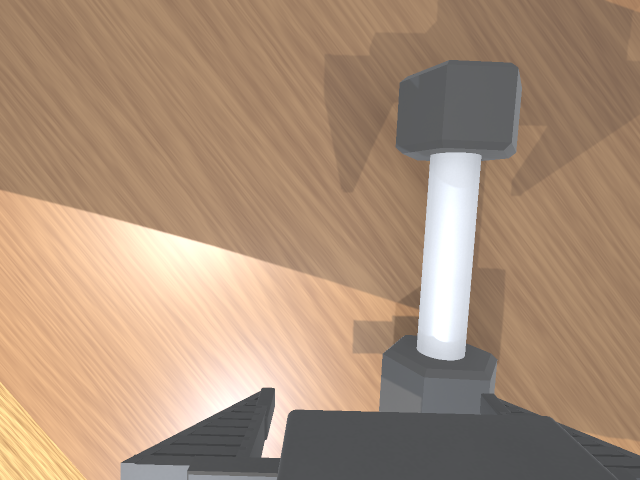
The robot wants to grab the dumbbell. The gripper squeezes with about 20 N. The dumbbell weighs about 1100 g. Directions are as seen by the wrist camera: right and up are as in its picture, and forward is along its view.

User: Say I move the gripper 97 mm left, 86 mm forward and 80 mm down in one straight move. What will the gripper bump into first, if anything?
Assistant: Nothing

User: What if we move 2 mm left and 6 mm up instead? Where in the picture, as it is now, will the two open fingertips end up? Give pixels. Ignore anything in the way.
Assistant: (270, 379) and (475, 385)

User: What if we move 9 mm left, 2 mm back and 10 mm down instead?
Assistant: (248, 428) and (456, 434)

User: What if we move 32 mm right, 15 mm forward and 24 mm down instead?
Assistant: (361, 441) and (546, 446)

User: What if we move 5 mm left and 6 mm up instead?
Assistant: (261, 380) and (466, 385)

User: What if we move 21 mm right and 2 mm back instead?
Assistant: (333, 401) and (541, 406)

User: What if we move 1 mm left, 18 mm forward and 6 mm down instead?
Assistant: (278, 394) and (459, 399)
